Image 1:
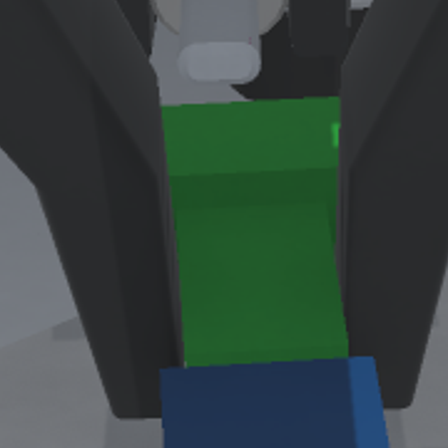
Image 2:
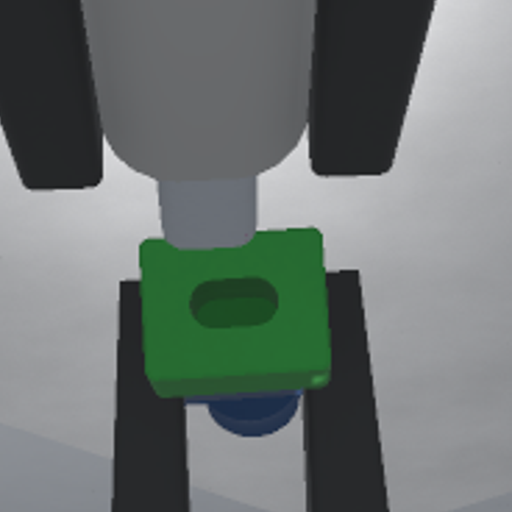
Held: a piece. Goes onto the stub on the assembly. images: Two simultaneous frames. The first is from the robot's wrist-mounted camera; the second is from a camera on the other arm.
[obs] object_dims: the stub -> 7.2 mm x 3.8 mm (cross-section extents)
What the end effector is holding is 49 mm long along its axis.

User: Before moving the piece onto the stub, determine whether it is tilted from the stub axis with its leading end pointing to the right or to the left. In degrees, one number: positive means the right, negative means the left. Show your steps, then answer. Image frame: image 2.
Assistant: Leading end at (234, 302)
30 mm back along its center line: (246, 366)
If it were straight, that would be at (235, 413)
The difference has a component of 12.7 px to the right
At about 9.76 px/mm, that's 12.7 / 9.76 = 1.3 mm
Its rear end leans asin(1.3 / 30) = 2° that way, so its leading end points to the left
Answer: -2
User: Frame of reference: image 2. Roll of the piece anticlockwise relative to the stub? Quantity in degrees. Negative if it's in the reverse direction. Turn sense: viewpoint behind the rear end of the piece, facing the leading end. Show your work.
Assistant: Across its leading end, its midline runs from (141, 308) to (326, 296)
Matched to the stub, that would run from (141, 308) to (327, 297)
So it's rolled about 0°
Answer: 0
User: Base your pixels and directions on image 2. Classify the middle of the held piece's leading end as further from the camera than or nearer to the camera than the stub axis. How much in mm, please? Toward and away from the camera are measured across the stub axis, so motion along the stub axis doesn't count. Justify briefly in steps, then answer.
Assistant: Image 2: leading end at (234, 302), stub at (209, 229)
Image 1: leading end at (243, 169), stub at (219, 67)
Let g be the gap along the axis, d the offset away from image 2's camera, and s the offset to the right in image 2
s ≈ 1.8 mm
In image 2 it looks 6.3 mm out along the axis: 0.42 g - 0.91 d + 0.02 s = 6.3
In image 1 it looks 7.6 mm out along the axis: 0.38 g + 0.92 d - 0.06 s = 7.6
Solving: g = 17.5 mm, d = 1.2 mm
Answer: further, 1.2 mm
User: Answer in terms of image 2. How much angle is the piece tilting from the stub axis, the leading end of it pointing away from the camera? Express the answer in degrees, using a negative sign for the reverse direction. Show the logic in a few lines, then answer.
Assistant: Leading end at (234, 302)
30 mm back along its center line: (246, 366)
If it were straight, that would be at (235, 413)
The difference has a component of 45.4 px further from the camera
At about 9.22 px/mm, that's 45.4 / 9.22 = 4.9 mm
Its rear end leans asin(4.9 / 30) = 9° that way, so its leading end points nearer to the camera
Answer: -9
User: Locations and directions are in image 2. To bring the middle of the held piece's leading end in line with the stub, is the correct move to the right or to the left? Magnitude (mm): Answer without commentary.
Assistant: left, 1.8 mm
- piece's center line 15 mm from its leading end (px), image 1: (257, 293)
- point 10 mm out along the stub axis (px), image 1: (219, 117)
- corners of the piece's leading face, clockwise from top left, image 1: (134, 104), (346, 93), (342, 228), (147, 239)
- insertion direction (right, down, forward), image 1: [-0.04, -0.65, 0.76]
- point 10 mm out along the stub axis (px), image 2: (211, 281)
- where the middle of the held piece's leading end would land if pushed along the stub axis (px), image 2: (232, 216)
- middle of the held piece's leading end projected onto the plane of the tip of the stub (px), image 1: (240, 78)
